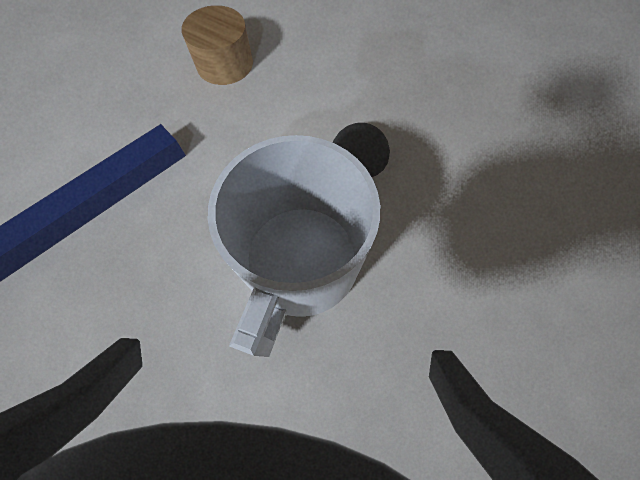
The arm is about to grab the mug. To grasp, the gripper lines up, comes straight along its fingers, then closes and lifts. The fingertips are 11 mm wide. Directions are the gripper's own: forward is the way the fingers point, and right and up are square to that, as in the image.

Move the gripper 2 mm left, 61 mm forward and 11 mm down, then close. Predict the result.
It's held firmly, and lifts cleanly.
